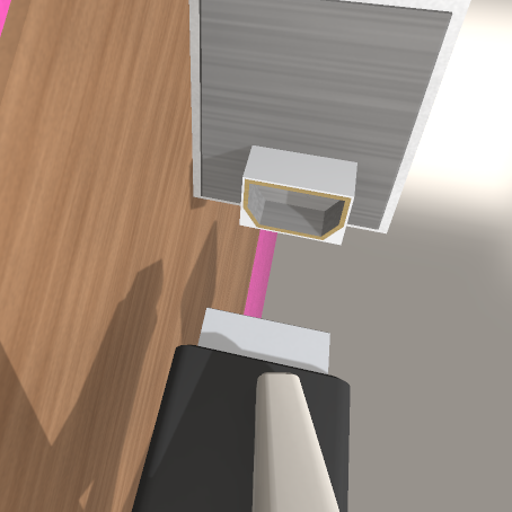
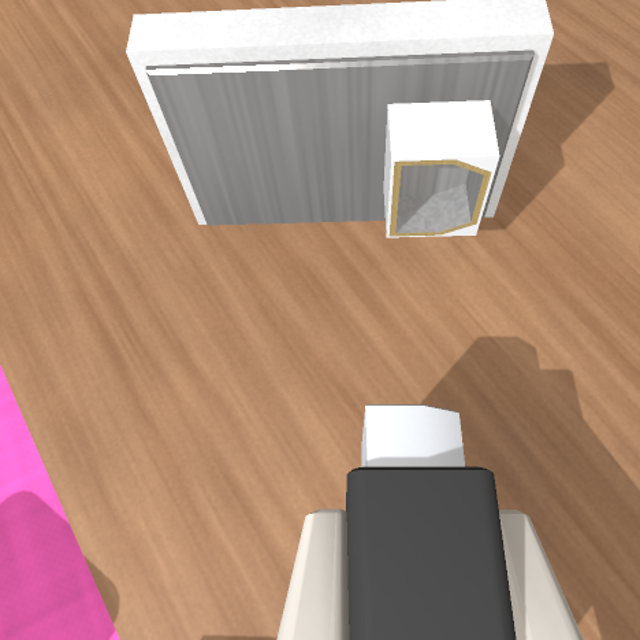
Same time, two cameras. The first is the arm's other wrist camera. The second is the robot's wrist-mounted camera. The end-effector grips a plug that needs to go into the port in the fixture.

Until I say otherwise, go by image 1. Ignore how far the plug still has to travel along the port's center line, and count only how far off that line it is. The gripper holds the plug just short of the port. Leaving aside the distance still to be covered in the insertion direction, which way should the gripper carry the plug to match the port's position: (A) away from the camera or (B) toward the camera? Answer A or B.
A
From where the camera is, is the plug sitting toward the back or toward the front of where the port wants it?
front
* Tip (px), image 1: [263, 338]
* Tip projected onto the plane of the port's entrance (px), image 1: [293, 188]
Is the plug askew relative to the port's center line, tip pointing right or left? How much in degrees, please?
Left, 3 deg
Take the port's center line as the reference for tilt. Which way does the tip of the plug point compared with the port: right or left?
Left
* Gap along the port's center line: 38 mm
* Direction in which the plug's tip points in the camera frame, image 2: [0.01, -0.84, 0.55]
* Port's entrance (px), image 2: [437, 200]
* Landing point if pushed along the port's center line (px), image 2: [392, 204]
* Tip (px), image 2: [407, 427]
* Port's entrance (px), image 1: [293, 211]
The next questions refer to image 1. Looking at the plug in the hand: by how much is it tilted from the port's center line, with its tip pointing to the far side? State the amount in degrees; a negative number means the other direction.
0
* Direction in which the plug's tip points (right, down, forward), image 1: [0.23, -0.68, 0.70]
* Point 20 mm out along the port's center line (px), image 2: [448, 309]
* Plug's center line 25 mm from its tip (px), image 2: [421, 632]
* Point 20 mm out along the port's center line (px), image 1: [279, 281]
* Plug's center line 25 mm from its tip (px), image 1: [240, 495]
